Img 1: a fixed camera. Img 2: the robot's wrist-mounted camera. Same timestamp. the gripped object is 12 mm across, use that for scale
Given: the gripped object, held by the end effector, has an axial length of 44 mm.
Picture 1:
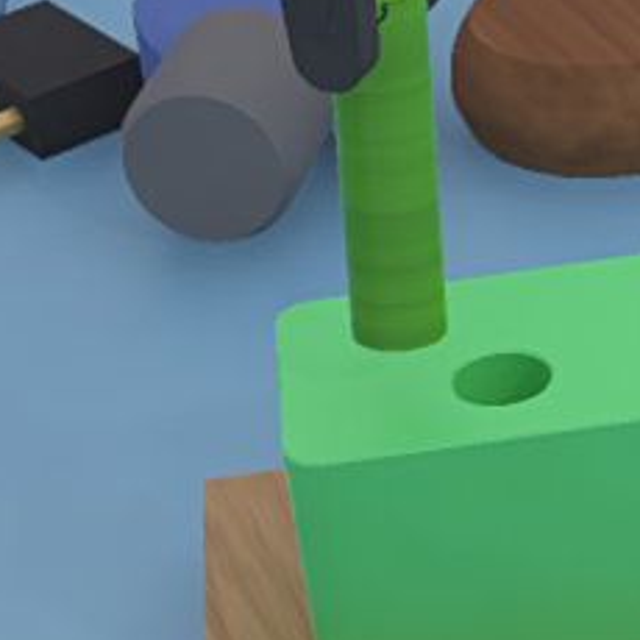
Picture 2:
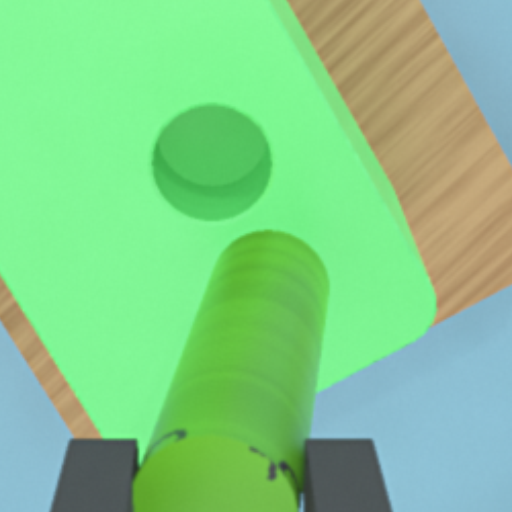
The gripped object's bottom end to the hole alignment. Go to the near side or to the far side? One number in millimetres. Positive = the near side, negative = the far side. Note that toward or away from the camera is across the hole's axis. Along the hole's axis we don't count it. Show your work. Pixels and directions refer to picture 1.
Picture 1: tip at (399, 331), hole at (501, 377)
Picture 2: tip at (270, 286), hole at (211, 164)
Let g be the gap along the axis, d the offset away from picture 1's camera, and s the offset to the right in picture 1
s ≈ -11.7 mm
In picture 1 it looks 7.1 mm out along the axis: 0.85 g + 0.53 d + 0.01 s = 7.1
In picture 2 it looks 6.1 mm across the axis (right is positive): -0.86 d - 0.51 s = 6.1
Solving: g = 8.6 mm, d = -0.2 mm
Final answer: -0.2
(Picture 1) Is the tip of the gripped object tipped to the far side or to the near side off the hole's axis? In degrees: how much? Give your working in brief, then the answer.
Tip at (399, 331)
30 mm back along its center line: (383, 104)
If it were straight, that would be at (368, 116)
The difference has a component of 11.9 px to the far side
At about 3.74 px/mm, that's 11.9 / 3.74 = 3.2 mm
Its rear end leans asin(3.2 / 30) = 6° that way, so its tip points to the near side
Final answer: 6 deg to the near side
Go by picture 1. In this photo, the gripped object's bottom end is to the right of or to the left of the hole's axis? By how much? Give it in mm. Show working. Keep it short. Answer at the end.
Tip at (399, 331), hole at (501, 377)
Gap along the axis ≈ 8.6 mm
Pushed straight in, it lands at (408, 390)
Its miss has a component of 93.8 px left
Scale that way ≈ 8.01 px/mm
Offset = 93.8 / 8.01 = 11.7 mm
Final answer: 11.7 mm left
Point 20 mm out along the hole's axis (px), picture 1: (483, 238)
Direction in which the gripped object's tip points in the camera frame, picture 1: [0.07, 0.93, 0.37]
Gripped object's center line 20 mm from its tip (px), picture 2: (249, 370)
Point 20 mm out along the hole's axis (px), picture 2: (210, 226)
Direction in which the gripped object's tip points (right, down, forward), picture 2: [0.12, -0.18, 0.98]
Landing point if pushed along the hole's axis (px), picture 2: (267, 256)
